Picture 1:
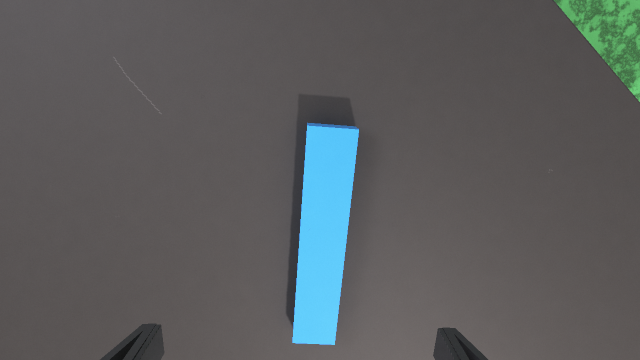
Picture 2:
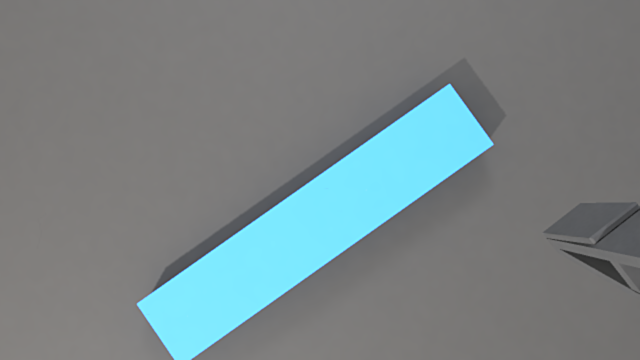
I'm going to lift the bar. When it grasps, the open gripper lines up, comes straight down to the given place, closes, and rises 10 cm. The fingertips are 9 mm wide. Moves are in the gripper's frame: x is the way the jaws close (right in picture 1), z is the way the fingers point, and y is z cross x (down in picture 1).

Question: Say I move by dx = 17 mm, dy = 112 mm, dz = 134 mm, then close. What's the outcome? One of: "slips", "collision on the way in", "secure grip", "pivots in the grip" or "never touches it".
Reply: secure grip

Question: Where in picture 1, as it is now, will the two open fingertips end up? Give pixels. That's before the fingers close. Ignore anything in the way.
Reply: [276, 326] and [371, 327]

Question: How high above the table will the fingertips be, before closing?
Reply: 7 mm

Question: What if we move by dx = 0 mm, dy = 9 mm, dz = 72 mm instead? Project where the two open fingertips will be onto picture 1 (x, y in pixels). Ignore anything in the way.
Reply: [229, 240] and [377, 244]

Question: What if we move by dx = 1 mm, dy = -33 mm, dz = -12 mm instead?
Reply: [128, 248] and [485, 256]

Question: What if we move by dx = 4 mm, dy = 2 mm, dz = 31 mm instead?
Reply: [214, 277] and [413, 281]

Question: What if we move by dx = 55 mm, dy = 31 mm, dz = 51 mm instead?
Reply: [345, 312] and [503, 314]

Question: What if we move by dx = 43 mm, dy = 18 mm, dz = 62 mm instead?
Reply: [317, 270] and [469, 273]

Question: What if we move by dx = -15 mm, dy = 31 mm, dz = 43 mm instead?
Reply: [178, 321] and [352, 323]
